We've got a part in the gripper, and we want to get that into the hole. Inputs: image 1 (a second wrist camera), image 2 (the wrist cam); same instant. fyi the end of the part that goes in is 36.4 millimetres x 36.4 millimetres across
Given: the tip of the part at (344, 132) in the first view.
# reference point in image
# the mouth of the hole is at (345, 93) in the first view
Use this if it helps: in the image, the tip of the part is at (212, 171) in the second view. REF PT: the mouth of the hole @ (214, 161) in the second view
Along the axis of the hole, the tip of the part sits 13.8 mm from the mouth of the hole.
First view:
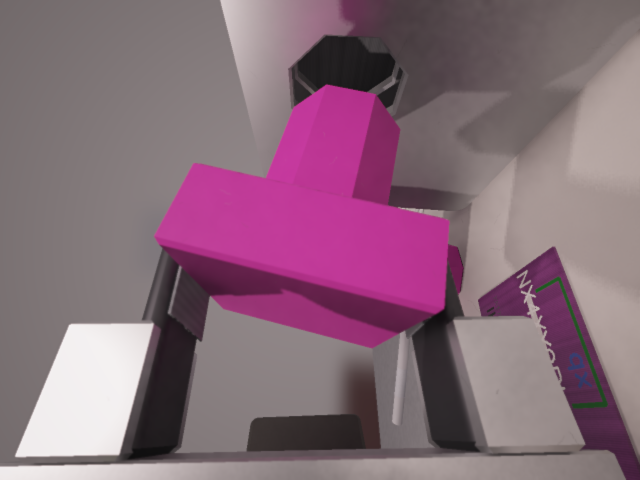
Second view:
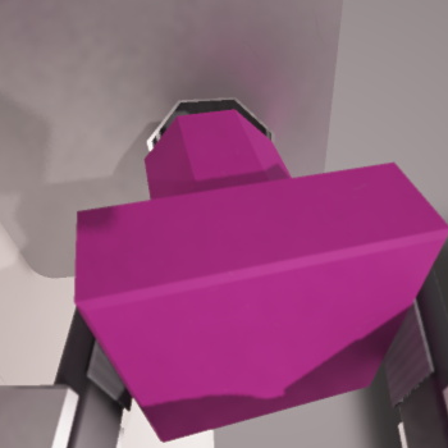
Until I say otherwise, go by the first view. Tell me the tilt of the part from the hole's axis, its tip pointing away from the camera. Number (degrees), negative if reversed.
4

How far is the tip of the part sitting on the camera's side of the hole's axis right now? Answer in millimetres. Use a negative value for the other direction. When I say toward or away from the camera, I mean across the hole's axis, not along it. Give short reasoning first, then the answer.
The first view: tip at (344, 132), hole at (345, 93)
The second view: tip at (212, 171), hole at (214, 161)
Let g be the gap along the axis, d the offset away from the first view's camera, and s the offset to the right in the first view
s ≈ 0.2 mm
In the first view it looks 12.7 mm out along the axis: 0.65 g + 0.76 d = 12.7
In the second view it looks 2.6 mm out along the axis: 0.49 g - 0.86 d + 0.13 s = 2.6
Solving: g = 13.8 mm, d = 4.9 mm
Final answer: -4.9
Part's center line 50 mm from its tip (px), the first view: (309, 257)
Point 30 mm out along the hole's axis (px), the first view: (342, 161)
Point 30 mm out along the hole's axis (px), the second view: (216, 217)
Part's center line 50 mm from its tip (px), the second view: (254, 299)
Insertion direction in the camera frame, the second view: [-0.11, -0.74, 0.67]
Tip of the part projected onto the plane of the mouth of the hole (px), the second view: (211, 148)
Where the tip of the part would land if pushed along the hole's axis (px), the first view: (345, 104)

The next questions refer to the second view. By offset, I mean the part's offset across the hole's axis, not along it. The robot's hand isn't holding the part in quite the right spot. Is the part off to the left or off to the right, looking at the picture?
It's off to the left.

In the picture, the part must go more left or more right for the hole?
More right
